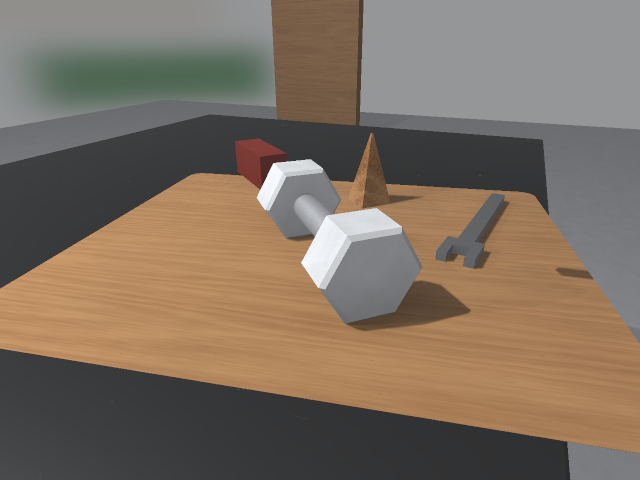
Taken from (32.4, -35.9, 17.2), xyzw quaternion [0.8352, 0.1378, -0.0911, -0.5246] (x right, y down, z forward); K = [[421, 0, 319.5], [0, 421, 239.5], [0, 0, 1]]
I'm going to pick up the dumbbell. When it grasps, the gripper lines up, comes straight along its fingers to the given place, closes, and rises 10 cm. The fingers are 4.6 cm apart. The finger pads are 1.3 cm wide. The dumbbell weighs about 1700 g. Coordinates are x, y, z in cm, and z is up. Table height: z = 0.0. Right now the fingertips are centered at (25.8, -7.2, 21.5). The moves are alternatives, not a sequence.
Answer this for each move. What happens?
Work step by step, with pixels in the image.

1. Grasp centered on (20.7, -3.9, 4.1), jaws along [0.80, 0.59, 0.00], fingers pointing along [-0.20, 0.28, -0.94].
Open fingertips: (287, 209) and (338, 203)
Their height above the table: 4.1 cm
Way in: clear.
The fingers overlap it by 0.6 cm from their tips.
They meet a corner or a slope.
That's too steep for friction to hold.
Answer: It slips out of the fingers as they lift.

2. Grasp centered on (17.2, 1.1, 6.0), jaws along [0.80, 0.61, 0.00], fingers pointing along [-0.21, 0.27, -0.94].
Open fingertips: (273, 168) and (319, 164)
Their height above the table: 6.0 cm
Way in: a finger hits the dumbbell at (273, 166).
Answer: A finger hits the dumbbell on the way in.
